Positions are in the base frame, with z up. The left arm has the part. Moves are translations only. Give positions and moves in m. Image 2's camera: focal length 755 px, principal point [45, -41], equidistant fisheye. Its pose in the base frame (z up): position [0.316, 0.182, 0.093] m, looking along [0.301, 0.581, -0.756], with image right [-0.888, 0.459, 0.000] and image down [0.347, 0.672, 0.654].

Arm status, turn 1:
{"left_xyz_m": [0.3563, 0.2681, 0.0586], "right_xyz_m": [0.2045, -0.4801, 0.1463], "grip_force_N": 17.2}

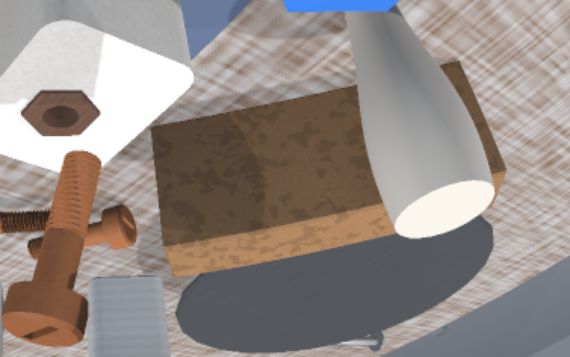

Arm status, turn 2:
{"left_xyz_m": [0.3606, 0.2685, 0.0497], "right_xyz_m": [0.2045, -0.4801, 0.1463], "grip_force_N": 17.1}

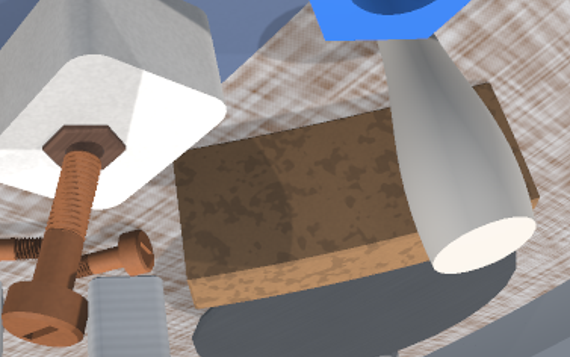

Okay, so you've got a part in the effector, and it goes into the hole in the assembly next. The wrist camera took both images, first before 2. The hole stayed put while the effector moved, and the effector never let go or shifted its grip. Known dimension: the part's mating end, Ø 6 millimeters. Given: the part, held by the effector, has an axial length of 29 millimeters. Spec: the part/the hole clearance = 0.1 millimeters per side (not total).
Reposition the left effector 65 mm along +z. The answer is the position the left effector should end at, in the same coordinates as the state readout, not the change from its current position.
[0.3606, 0.2685, 0.1147]
